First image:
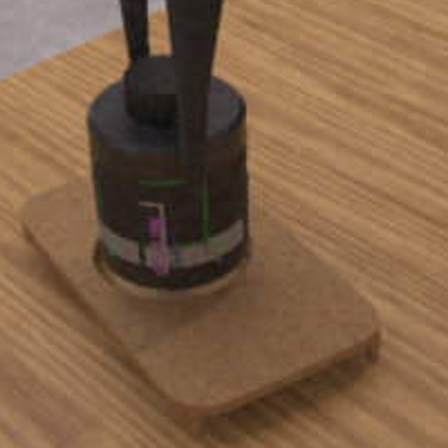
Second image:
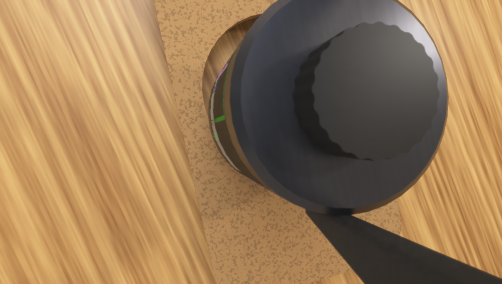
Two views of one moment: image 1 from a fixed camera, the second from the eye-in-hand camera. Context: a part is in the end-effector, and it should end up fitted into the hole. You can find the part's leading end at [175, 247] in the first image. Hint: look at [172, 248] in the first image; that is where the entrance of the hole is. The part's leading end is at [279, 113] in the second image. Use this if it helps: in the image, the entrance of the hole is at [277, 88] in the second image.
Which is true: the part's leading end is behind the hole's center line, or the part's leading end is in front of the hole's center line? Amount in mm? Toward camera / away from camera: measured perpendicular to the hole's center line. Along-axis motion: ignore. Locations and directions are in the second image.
5 mm in front
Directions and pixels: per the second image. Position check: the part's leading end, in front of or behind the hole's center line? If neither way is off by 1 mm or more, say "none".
in front
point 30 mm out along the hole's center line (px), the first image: [167, 182]
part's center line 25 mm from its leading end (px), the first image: [171, 190]
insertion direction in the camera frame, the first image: [0.06, 0.77, 0.63]
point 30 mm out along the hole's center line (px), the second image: [302, 76]
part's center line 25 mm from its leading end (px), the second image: [300, 108]
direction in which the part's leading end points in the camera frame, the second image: [-0.20, -0.02, 0.98]
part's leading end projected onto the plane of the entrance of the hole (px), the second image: [273, 115]
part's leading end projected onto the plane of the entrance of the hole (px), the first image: [176, 266]
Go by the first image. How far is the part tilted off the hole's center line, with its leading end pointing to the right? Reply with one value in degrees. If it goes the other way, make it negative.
0
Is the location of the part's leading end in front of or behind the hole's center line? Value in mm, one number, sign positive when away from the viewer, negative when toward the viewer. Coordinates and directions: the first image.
-11
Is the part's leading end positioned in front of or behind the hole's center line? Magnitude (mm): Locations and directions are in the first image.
11 mm in front
